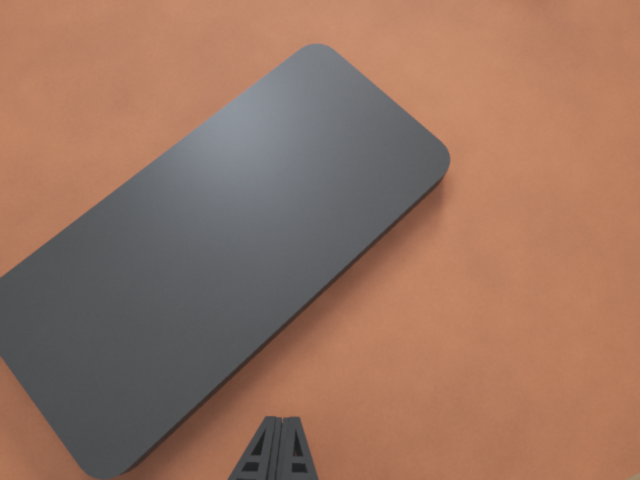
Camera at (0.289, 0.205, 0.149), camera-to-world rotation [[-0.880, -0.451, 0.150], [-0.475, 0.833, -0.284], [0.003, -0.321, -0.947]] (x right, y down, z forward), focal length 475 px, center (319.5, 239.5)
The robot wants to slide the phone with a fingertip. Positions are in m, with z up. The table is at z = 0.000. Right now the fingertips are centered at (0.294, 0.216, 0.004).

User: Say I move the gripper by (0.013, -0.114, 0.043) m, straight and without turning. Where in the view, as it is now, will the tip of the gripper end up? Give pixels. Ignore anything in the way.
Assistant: (439, 10)

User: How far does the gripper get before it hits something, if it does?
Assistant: All the way
